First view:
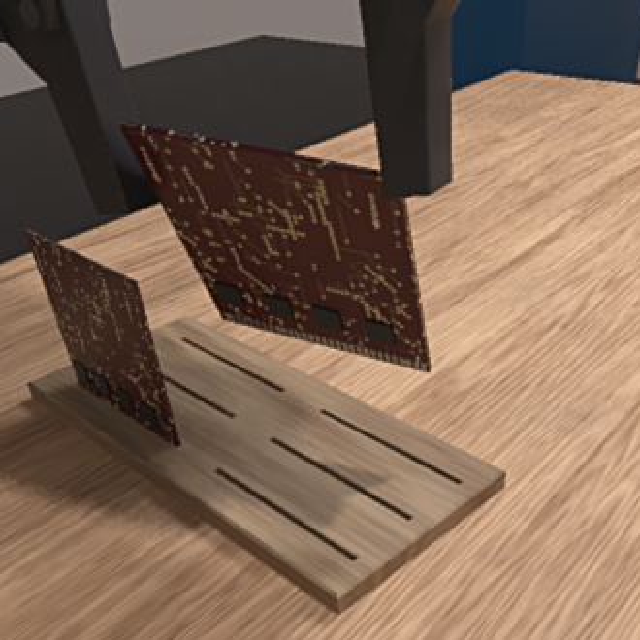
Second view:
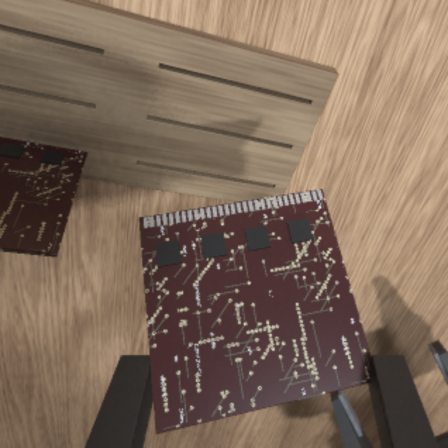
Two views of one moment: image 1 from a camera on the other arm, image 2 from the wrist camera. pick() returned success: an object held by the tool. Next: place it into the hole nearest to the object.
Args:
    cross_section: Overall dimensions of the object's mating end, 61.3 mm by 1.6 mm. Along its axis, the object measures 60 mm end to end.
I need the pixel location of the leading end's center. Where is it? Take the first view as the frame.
(323, 343)
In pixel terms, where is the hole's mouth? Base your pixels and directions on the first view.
(336, 475)
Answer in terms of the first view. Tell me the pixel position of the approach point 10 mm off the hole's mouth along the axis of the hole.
(333, 448)
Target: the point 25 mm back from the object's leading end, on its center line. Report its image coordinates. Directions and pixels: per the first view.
(299, 277)
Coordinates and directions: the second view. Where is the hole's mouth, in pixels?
(223, 133)
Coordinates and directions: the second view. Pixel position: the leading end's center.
(233, 203)
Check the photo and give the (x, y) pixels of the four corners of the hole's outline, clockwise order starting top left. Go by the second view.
(149, 115), (291, 145), (289, 148), (148, 120)
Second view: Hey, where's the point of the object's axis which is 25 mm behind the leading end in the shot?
(247, 277)
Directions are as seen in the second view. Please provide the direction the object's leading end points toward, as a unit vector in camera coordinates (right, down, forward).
[-0.20, -0.86, 0.47]
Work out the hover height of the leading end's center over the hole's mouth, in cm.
4.36
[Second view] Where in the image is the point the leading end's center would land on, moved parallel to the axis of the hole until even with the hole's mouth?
(223, 133)
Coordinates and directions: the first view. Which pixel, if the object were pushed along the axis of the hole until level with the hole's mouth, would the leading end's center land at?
(336, 475)
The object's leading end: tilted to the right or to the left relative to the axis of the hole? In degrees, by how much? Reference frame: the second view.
2° left
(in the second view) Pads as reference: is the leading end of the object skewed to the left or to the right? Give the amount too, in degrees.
12° left
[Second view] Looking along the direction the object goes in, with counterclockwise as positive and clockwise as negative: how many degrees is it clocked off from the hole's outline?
19°
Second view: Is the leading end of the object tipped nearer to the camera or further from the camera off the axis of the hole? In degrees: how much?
26° nearer
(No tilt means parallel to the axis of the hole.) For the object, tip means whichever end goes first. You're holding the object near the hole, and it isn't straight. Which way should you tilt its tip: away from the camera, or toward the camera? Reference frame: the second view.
away
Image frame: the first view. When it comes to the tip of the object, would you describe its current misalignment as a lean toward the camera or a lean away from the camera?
Away
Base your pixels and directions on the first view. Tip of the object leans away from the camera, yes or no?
Yes
